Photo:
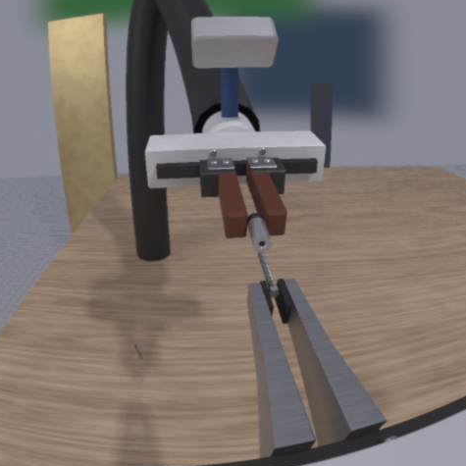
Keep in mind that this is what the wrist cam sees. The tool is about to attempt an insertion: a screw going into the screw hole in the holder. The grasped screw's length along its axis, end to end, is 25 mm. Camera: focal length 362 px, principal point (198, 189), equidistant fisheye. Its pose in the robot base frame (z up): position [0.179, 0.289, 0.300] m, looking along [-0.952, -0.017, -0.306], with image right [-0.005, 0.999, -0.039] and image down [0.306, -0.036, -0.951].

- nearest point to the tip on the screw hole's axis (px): (265, 255)
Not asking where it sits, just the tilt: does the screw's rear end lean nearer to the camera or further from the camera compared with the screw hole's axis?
further
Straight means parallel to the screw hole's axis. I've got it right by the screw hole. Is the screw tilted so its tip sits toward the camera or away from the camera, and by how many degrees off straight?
Tip toward the camera, 5.0°
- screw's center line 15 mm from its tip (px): (268, 276)
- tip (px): (260, 253)
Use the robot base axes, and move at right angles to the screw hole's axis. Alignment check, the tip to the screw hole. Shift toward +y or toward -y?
+y
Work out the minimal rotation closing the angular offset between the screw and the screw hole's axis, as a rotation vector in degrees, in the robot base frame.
[0, -4, -3]
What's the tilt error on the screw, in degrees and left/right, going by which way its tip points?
1.9° left
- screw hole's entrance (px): (262, 244)
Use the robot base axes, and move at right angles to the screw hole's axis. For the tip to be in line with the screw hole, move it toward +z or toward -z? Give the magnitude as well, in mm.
1.1 mm -z
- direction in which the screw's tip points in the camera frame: [-0.08, -0.51, 0.86]
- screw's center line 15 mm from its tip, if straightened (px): (266, 274)
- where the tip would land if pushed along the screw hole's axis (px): (257, 243)
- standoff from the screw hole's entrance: 8.1 mm
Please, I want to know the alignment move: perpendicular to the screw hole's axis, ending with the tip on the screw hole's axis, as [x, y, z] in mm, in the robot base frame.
[-0.2, 2.4, -1.1]
